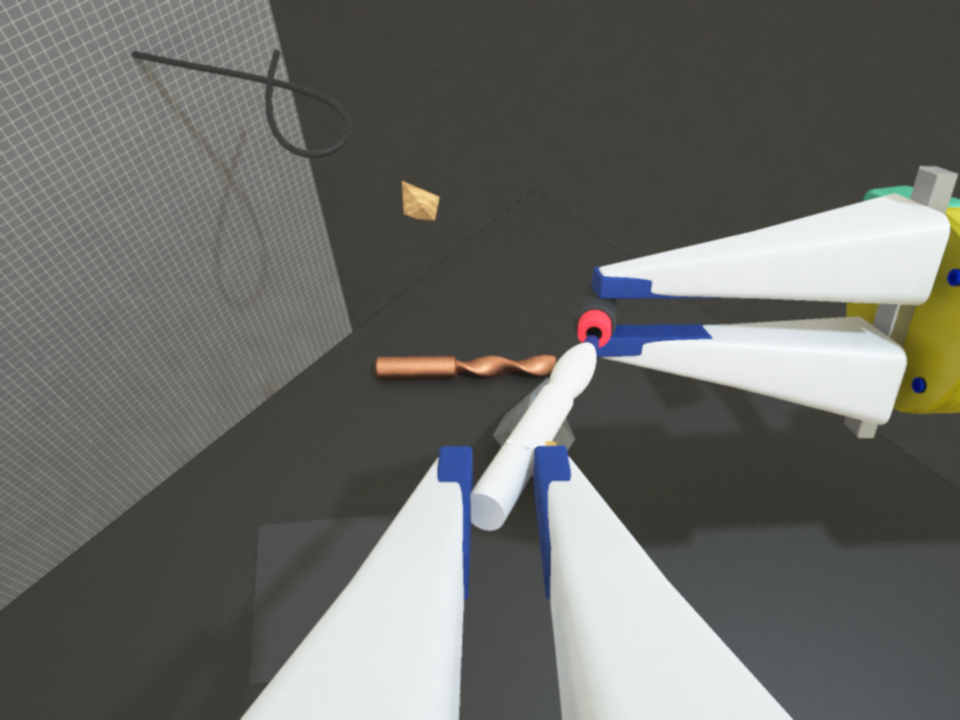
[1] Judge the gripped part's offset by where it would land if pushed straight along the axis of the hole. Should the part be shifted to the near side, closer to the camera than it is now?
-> Yes
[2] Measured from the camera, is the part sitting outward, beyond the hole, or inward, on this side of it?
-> Outward
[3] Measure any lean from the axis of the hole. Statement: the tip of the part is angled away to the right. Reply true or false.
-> true
